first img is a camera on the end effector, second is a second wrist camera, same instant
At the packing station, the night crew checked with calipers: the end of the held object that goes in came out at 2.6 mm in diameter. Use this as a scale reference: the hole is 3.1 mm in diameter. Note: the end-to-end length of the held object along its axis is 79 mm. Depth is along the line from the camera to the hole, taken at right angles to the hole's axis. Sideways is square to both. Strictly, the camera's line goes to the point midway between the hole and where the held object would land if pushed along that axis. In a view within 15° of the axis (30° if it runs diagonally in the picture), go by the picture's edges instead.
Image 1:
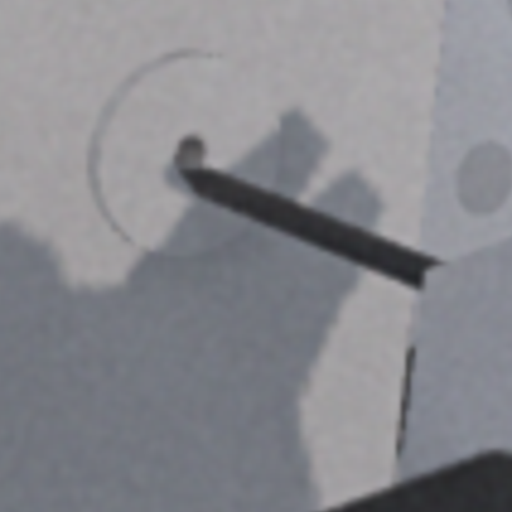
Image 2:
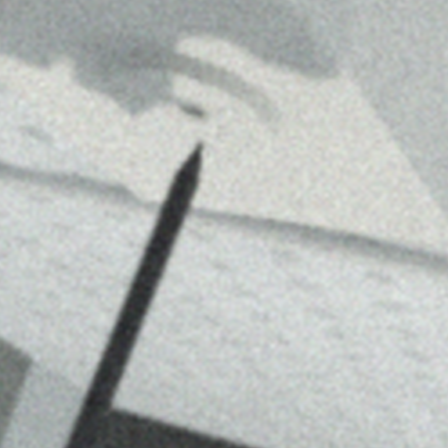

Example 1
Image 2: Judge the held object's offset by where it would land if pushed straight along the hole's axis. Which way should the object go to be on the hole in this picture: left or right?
left

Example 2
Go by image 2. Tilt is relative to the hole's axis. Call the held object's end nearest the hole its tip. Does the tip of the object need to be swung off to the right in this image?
No.

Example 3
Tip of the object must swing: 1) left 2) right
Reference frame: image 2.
1

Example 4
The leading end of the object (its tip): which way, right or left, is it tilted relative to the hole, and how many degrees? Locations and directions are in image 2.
Right, 2°

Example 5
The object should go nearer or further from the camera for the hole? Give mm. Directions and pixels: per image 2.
Further, 2 mm.
